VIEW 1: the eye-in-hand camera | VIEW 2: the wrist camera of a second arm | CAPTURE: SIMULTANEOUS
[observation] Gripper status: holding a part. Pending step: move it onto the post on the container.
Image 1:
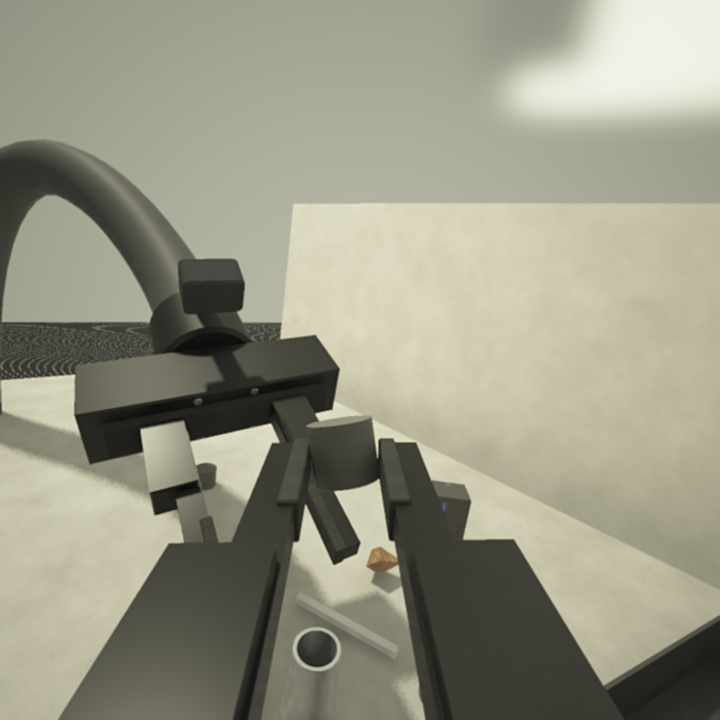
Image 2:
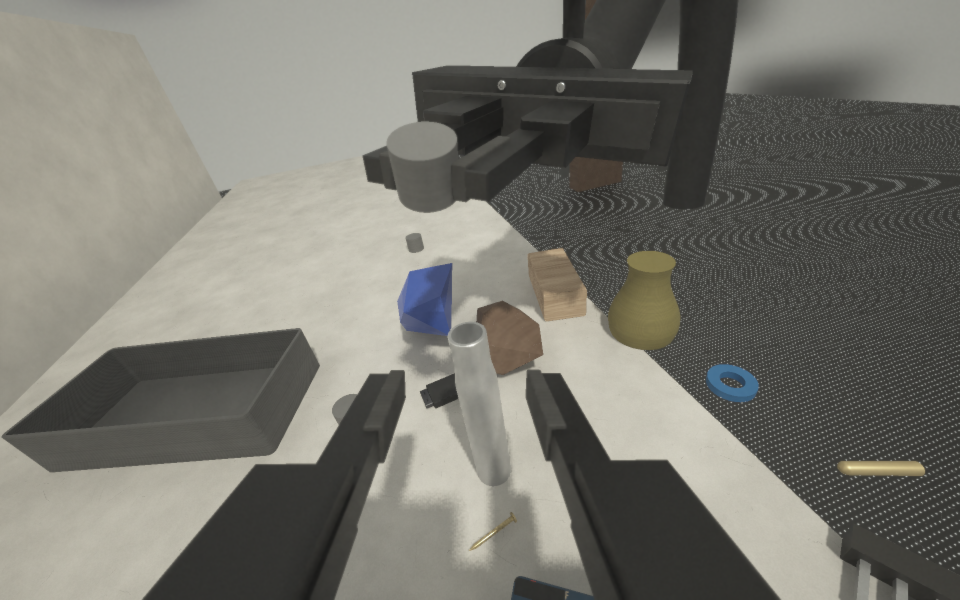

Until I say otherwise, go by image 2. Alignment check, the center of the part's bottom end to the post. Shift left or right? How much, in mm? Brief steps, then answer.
Lower end at (429, 192), post at (466, 333)
Gap along the axis ≈ 70.3 mm
Pushed straight on, it lands at (459, 335)
Its miss has a component of 7.2 px left
Scale that way ≈ 2.06 px/mm
Offset = 7.2 / 2.06 = 3.5 mm
=> right, 3.5 mm
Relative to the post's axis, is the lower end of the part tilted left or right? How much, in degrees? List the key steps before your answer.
Lower end at (429, 192)
20 mm back along its center line: (422, 143)
If it were straight, that would be at (417, 136)
The difference has a component of 3.7 px right
At about 2.94 px/mm, that's 3.7 / 2.94 = 1.3 mm
Its rear end leans asin(1.3 / 20) = 4° that way, so its lower end points left
=> left, 4 degrees
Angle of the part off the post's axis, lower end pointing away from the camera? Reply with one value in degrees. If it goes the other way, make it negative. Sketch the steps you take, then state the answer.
If it were straight, the part would be seen about 74° from end-on
It's seen about 53° from end-on
Its rear end leans 74 - 53 = 21° towards the camera, so its lower end points away from the camera
=> 21
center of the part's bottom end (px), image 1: (347, 480)
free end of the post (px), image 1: (317, 648)
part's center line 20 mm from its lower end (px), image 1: (339, 424)
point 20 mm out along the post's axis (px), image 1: (323, 604)
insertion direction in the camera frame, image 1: [-0.14, 0.97, 0.22]
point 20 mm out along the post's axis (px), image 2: (460, 299)
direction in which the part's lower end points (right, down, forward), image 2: [0.00, 0.59, 0.81]
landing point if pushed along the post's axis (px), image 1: (324, 642)
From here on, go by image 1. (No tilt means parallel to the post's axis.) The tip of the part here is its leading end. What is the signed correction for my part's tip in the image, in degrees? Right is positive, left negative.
-16°
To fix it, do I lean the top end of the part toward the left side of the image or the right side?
Right side
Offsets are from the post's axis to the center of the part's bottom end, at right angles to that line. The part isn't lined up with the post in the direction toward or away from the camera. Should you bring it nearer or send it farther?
Nearer
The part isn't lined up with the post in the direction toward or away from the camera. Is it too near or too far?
Too far
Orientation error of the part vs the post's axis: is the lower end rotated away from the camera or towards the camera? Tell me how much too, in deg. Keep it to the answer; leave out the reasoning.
towards, 14 degrees
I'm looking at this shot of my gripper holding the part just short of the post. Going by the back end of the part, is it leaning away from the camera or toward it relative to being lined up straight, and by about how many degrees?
Away from the camera, 14°
